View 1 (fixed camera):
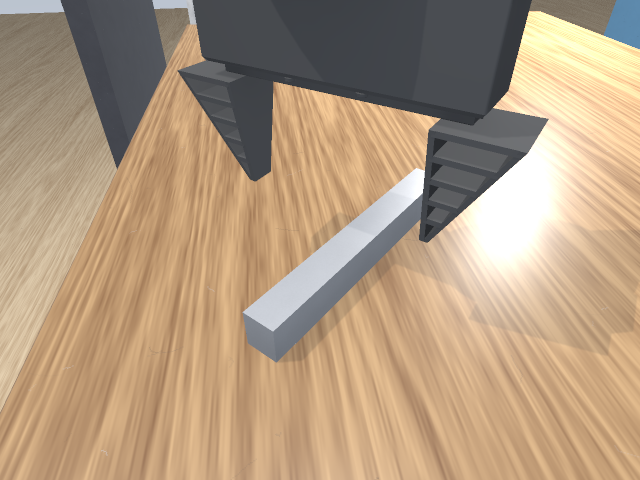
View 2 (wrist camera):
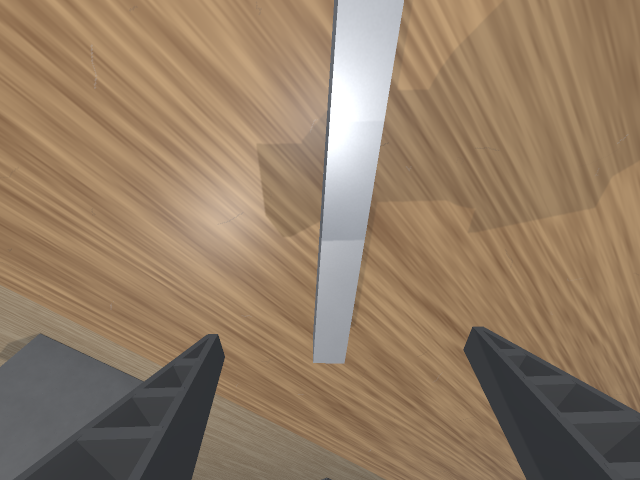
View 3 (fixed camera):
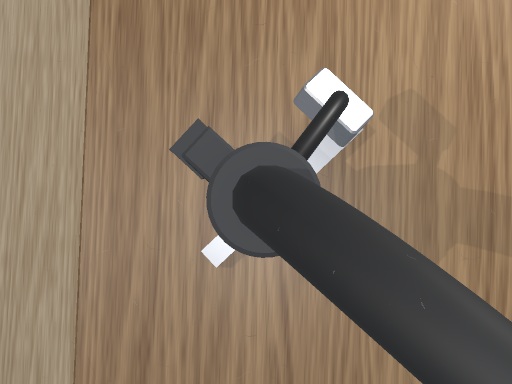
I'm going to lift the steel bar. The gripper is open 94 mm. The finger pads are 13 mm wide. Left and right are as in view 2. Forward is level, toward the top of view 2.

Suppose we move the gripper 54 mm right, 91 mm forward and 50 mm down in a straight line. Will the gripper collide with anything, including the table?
Yes
